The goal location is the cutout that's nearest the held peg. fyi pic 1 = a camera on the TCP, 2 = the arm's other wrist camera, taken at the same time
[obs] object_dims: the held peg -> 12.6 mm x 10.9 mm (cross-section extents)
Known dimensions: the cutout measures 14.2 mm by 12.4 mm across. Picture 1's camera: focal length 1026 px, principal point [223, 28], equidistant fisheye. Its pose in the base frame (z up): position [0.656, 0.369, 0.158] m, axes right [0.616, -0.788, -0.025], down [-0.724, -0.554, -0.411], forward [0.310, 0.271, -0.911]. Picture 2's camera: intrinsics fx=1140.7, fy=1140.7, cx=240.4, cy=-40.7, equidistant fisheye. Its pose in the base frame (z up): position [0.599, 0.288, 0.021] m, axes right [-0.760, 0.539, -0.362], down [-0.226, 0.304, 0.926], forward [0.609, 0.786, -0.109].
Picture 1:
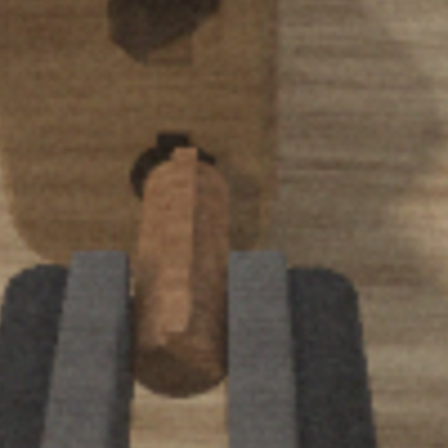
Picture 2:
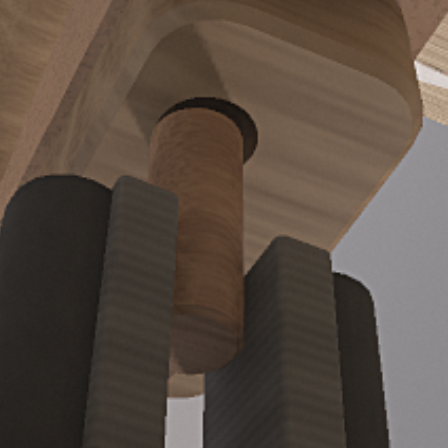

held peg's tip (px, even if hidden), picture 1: [186, 188]
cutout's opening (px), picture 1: [176, 179]
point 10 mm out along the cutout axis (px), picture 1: [173, 230]
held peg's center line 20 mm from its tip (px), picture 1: [180, 297]
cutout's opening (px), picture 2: [206, 137]
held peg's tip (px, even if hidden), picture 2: [197, 140]
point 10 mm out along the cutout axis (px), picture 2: [204, 194]
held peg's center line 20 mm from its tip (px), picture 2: [191, 262]
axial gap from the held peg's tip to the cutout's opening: 1.5 mm
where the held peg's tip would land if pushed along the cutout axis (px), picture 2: [197, 132]
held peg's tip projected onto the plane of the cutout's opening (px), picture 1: [186, 181]
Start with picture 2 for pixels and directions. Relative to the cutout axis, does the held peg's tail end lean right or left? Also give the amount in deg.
0°
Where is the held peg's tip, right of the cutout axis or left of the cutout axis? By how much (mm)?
1.1 mm left
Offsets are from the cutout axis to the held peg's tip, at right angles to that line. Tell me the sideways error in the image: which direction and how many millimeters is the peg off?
Left, 1.1 mm
